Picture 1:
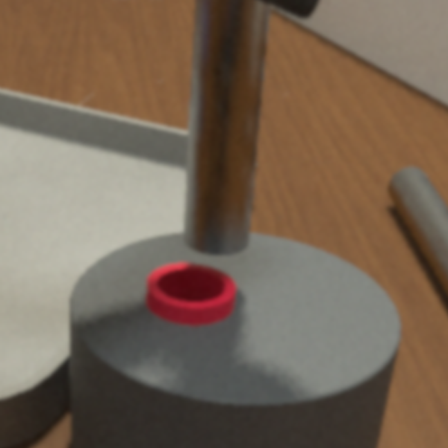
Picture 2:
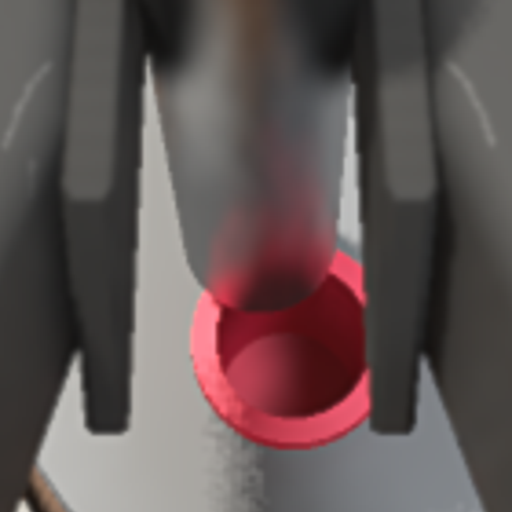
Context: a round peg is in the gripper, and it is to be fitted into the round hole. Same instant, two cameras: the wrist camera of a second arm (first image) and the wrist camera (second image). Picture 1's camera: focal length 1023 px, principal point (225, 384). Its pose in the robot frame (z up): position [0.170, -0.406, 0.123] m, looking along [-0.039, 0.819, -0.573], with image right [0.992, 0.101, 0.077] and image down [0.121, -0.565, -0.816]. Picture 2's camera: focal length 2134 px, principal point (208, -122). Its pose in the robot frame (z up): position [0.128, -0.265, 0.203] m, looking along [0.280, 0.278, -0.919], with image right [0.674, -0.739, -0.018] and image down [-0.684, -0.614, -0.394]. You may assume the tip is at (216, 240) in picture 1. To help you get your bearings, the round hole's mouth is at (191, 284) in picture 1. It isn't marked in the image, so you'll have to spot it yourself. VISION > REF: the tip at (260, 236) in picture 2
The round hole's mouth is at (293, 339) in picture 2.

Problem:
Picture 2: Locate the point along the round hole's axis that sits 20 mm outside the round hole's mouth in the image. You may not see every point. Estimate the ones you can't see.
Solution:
(298, 284)

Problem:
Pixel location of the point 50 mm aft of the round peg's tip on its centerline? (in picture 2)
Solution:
(249, 24)

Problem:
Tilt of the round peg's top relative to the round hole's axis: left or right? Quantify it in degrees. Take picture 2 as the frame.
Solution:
Left, 1°

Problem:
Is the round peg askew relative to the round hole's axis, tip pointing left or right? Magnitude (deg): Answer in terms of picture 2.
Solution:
Right, 1°

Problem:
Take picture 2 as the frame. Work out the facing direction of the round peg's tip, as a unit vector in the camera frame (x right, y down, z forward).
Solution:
[0.03, 0.39, 0.92]

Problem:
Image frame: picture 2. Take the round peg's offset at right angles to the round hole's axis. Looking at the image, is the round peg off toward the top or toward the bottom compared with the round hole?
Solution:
It's off toward the top of the image.

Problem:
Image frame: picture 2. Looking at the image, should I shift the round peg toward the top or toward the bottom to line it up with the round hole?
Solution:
Shift it toward the bottom of the image.

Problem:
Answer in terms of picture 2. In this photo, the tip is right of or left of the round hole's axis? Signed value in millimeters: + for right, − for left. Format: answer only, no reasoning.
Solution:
-2.6

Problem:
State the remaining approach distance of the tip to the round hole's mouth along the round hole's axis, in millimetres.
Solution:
6.1 mm

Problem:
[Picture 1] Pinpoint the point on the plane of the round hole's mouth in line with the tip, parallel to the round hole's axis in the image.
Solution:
(213, 269)

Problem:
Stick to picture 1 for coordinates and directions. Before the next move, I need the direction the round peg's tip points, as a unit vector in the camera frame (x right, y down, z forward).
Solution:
[-0.07, 0.82, 0.56]

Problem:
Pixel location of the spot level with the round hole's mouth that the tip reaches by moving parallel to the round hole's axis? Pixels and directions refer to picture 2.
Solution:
(259, 254)
